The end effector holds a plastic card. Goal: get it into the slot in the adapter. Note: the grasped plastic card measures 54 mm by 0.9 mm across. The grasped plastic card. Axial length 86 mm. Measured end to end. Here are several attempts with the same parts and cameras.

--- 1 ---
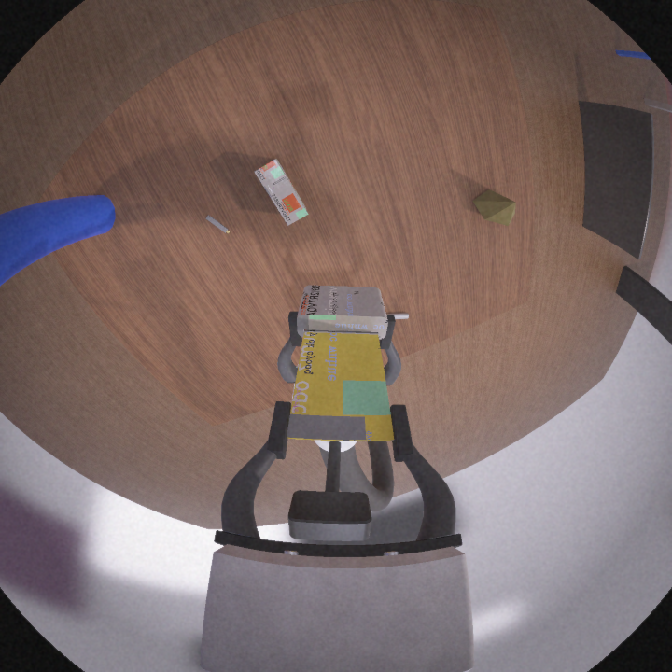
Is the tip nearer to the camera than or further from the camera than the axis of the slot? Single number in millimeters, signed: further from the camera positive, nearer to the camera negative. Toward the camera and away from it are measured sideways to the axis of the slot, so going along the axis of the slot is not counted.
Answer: 0.0
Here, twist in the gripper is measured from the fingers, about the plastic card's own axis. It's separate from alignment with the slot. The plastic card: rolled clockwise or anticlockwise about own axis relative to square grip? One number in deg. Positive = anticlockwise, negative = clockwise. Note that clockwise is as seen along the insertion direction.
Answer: 0
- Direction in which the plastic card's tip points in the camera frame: [0.02, -0.62, 0.78]

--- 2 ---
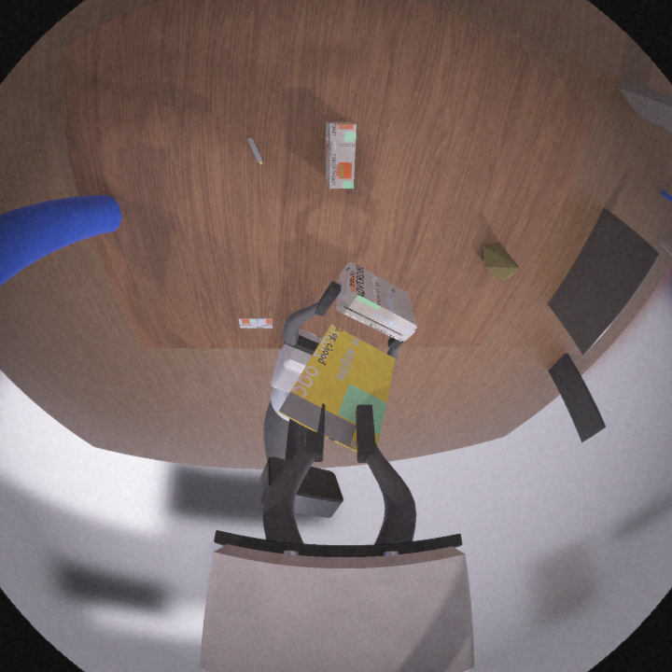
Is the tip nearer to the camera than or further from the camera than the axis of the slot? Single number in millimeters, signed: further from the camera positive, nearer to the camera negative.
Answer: 5.2
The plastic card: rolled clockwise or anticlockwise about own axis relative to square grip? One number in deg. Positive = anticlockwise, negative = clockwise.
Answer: -21
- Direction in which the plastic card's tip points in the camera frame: [0.29, -0.53, 0.80]

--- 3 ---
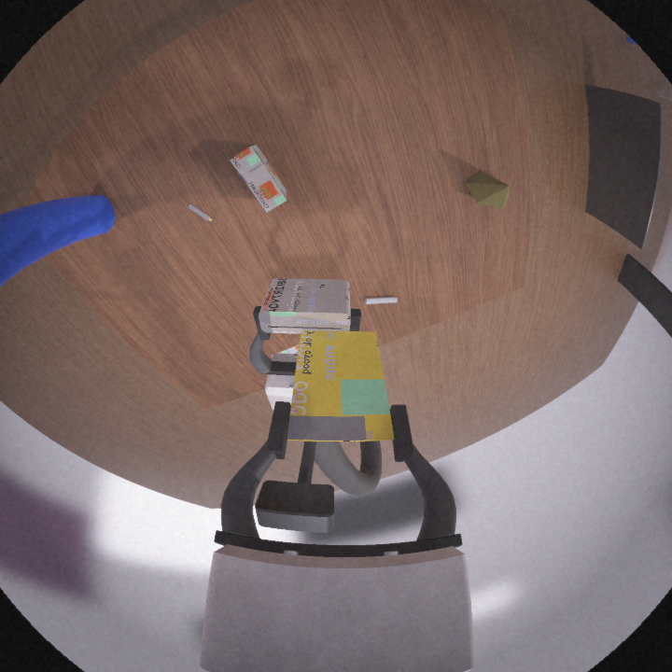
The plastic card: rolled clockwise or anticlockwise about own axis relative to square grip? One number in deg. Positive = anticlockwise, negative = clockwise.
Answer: 0
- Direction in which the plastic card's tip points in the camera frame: [-0.01, -0.65, 0.76]

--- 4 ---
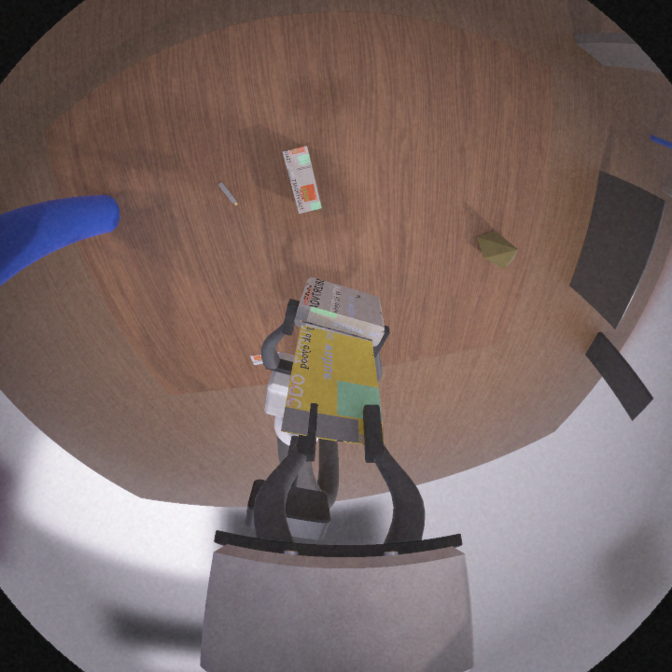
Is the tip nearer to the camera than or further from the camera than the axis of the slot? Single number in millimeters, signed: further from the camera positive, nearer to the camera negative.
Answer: -0.1
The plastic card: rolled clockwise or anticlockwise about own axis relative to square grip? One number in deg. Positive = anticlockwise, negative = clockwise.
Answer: -14
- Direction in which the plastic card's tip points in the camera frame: [0.02, -0.62, 0.78]

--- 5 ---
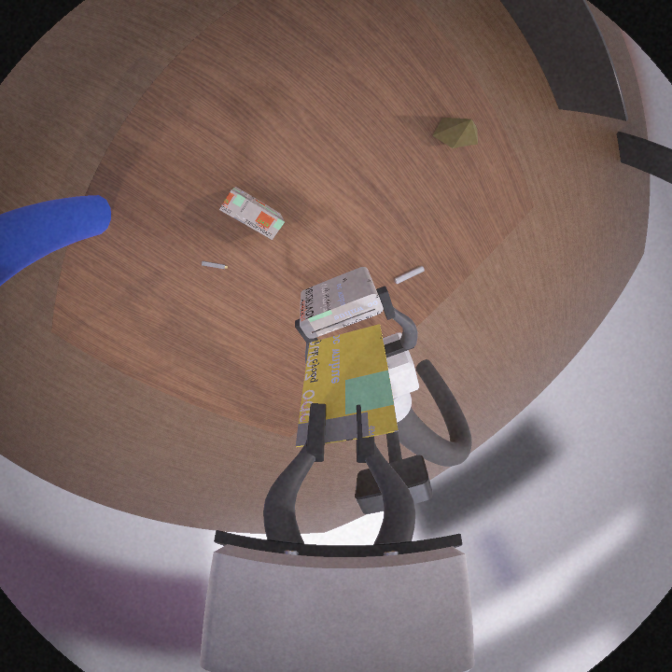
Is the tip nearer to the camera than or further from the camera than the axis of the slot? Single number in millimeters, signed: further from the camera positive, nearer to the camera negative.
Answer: -3.3
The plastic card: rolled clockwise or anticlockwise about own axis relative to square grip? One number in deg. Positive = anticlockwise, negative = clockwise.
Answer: 21
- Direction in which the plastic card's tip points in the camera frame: [0.02, -0.62, 0.78]

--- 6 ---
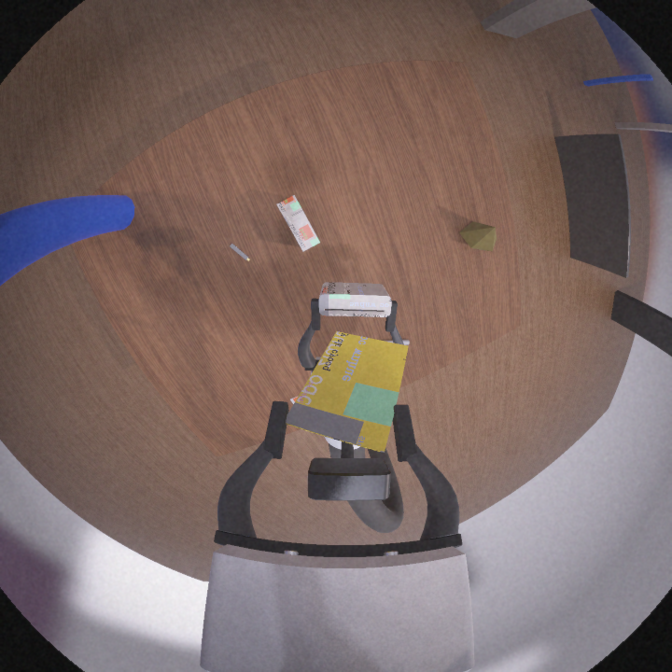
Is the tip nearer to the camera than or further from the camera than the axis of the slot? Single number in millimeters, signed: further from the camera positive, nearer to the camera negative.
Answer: 4.4
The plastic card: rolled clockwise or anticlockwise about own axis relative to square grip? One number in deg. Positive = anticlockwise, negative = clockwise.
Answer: 2
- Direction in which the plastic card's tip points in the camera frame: [0.33, -0.57, 0.76]

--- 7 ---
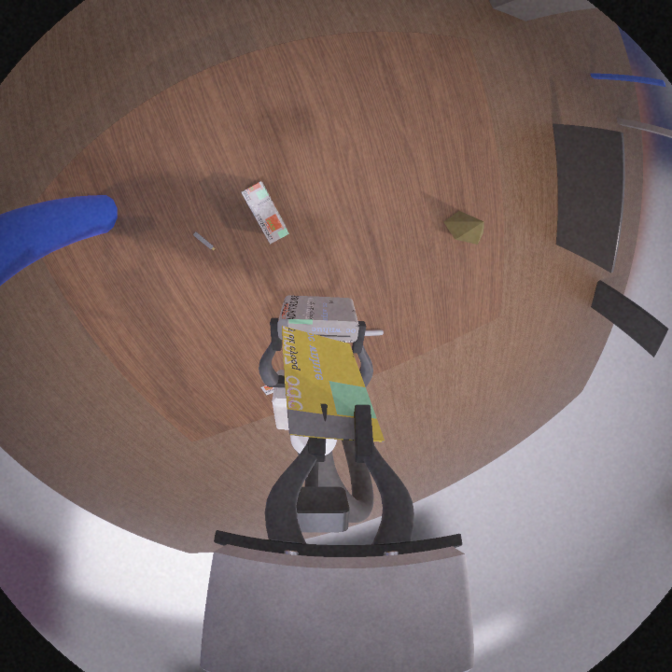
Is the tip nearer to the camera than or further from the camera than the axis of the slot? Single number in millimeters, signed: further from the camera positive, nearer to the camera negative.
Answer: -13.3
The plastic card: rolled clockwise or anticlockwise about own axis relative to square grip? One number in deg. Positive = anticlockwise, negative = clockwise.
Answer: -24
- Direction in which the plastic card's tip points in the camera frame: [-0.19, -0.60, 0.78]

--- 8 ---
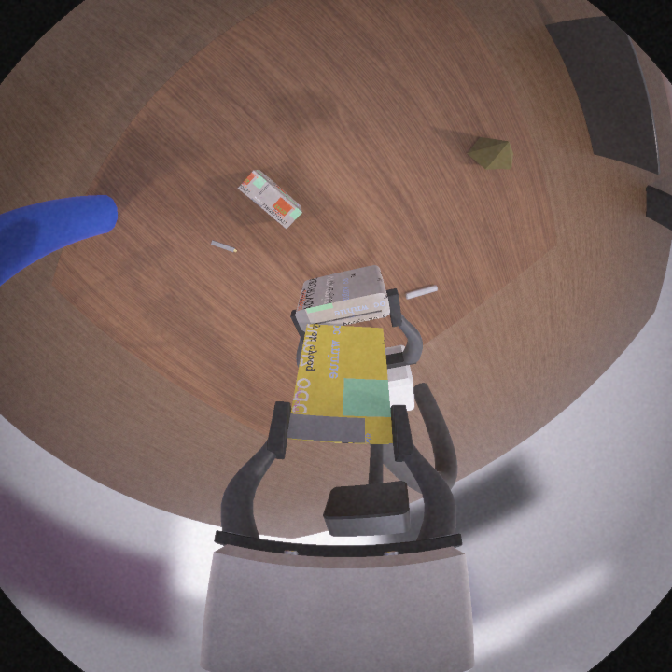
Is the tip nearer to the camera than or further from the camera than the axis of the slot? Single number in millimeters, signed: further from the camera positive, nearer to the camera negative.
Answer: 4.7
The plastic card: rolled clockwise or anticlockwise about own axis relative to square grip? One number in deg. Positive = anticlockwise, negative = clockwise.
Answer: 0
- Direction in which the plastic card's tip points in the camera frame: [0.05, -0.70, 0.71]
